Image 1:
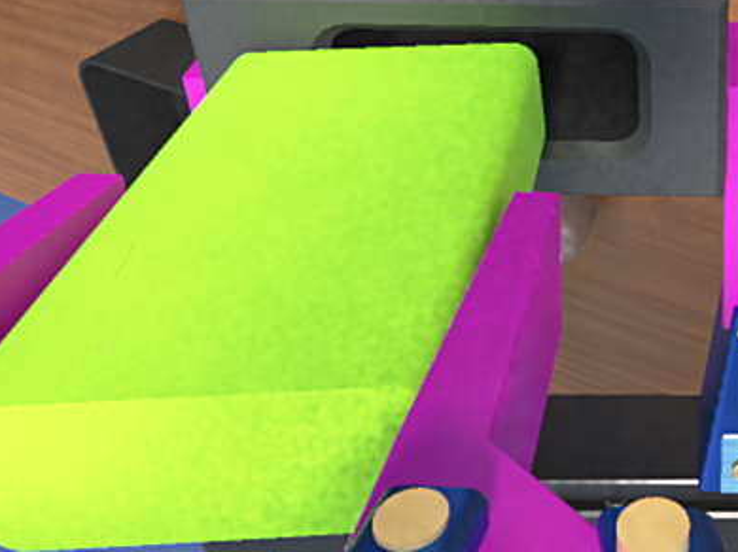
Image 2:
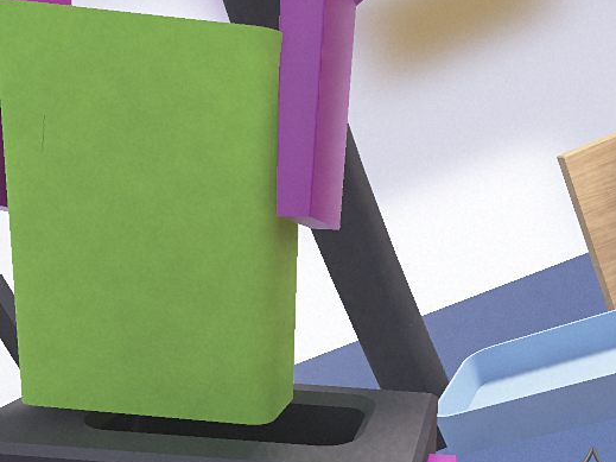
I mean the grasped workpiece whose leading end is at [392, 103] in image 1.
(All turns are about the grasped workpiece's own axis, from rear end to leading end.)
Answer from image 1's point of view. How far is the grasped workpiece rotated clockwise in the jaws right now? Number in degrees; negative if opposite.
-3
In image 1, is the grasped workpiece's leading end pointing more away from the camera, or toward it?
Away
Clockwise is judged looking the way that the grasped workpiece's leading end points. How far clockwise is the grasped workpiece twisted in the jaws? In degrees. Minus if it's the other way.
-3
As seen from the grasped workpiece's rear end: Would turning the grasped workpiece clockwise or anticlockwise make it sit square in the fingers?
Clockwise
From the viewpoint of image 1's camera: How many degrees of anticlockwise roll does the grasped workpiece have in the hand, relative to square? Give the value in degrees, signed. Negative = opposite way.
3
